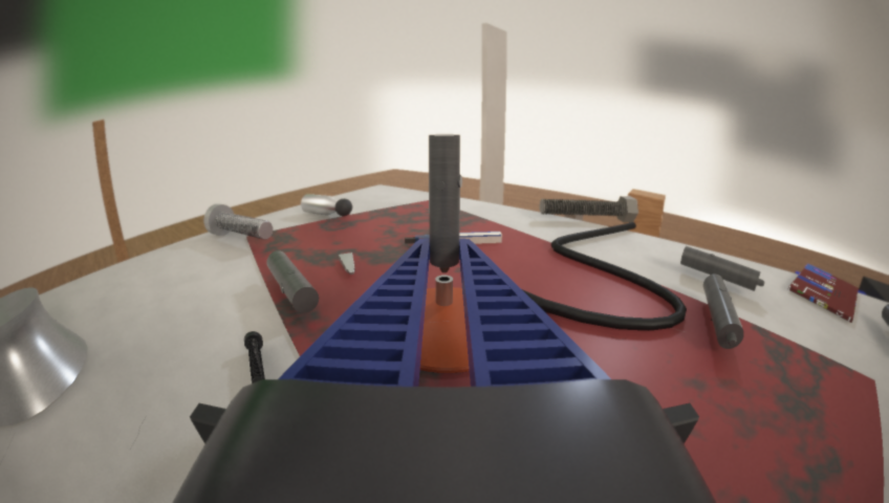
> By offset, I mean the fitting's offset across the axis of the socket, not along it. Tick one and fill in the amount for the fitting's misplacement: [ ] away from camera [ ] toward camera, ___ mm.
Toward camera, 2 mm

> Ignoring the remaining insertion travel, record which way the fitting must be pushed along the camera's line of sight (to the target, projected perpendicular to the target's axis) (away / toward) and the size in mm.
Away, 2 mm

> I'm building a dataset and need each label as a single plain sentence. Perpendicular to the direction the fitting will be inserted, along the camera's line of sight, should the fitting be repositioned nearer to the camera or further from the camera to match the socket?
It should be repositioned further from the camera.
